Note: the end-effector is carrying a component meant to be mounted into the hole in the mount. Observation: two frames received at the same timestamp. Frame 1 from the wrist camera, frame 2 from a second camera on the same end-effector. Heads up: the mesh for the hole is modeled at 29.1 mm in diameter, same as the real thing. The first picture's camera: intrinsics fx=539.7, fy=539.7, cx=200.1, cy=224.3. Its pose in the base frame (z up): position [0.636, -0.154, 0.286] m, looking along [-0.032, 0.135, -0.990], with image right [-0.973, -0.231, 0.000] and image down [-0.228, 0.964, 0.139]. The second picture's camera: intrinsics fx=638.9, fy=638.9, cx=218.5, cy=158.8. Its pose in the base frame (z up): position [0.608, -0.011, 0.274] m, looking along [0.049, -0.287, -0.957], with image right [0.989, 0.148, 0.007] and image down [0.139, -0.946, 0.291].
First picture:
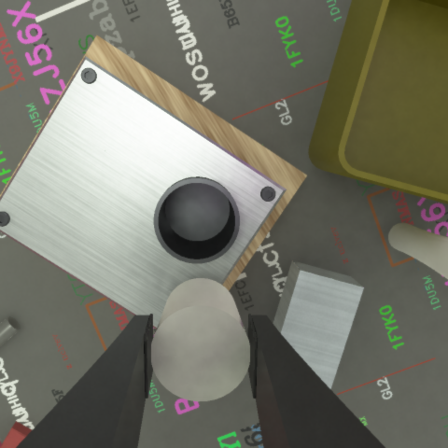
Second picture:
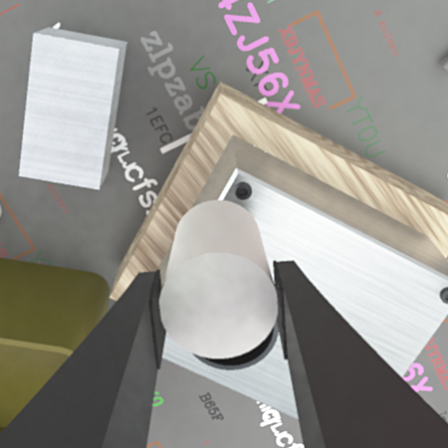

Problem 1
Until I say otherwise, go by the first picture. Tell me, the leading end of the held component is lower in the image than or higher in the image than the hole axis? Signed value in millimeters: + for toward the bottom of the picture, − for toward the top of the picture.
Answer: 34

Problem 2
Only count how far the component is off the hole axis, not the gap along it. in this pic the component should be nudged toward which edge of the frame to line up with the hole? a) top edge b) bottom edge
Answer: a

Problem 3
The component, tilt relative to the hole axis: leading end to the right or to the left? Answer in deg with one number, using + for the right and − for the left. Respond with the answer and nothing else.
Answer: 0
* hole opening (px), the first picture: (196, 221)
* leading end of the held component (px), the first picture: (200, 313)
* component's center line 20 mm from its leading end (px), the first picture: (200, 330)
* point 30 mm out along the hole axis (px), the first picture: (196, 233)
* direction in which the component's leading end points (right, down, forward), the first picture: [0.00, -0.14, 0.99]
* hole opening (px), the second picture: (230, 328)
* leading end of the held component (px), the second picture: (217, 240)
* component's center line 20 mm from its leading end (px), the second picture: (218, 268)
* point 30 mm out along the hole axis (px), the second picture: (233, 384)
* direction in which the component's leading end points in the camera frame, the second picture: [-0.01, -0.29, 0.96]
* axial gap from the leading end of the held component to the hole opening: 4 mm
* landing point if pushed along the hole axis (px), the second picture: (217, 235)
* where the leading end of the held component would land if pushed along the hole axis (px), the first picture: (200, 310)

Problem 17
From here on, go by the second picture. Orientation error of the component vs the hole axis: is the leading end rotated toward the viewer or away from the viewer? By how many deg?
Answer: 0°

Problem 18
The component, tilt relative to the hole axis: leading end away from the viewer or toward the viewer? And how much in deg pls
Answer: 0°

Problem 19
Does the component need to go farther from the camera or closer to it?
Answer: Farther from the camera, by 34 mm.
